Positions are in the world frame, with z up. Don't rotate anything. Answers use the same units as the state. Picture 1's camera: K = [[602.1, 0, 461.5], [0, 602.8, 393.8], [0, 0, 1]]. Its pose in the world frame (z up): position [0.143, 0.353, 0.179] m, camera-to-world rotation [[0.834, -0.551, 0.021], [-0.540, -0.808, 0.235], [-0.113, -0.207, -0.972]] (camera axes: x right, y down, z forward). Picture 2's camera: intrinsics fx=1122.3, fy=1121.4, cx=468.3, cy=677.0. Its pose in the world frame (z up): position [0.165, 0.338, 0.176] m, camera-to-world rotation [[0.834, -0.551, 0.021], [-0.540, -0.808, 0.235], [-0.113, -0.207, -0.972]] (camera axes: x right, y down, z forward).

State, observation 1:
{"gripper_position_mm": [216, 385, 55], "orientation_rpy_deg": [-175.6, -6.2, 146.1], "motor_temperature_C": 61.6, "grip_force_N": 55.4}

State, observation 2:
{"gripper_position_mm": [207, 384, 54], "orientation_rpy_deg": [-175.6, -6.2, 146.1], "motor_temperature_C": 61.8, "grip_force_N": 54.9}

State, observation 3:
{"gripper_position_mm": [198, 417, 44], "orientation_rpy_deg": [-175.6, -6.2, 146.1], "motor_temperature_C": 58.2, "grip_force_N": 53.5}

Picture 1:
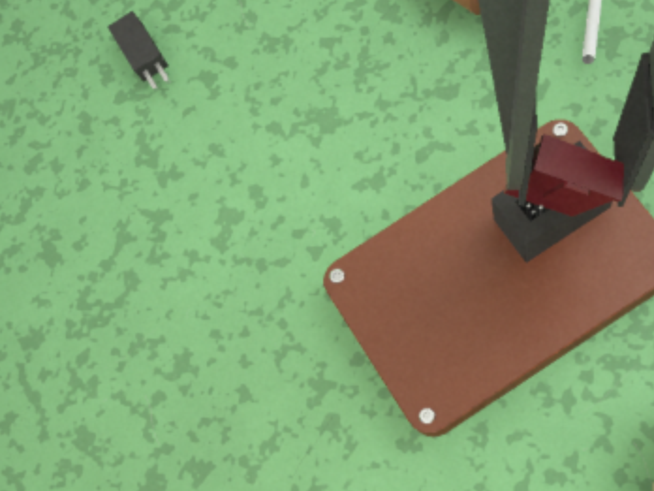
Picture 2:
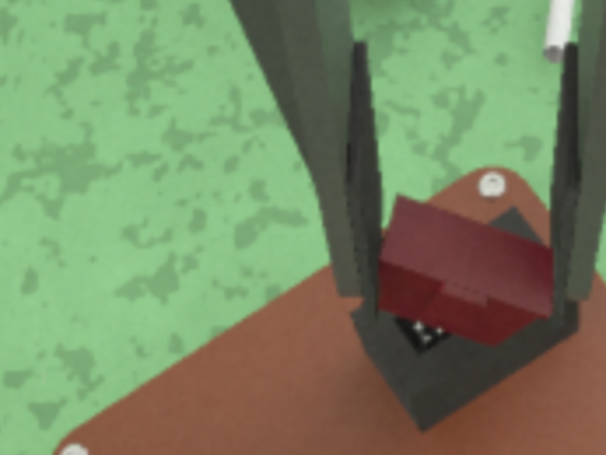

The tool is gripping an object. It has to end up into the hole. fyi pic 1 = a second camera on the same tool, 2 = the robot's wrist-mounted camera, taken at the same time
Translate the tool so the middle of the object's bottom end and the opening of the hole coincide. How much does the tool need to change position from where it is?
[5, 1, -6]
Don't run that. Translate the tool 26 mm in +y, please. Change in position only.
[0, 26, 0]
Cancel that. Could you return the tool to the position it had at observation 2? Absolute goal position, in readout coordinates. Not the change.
[207, 384, 54]
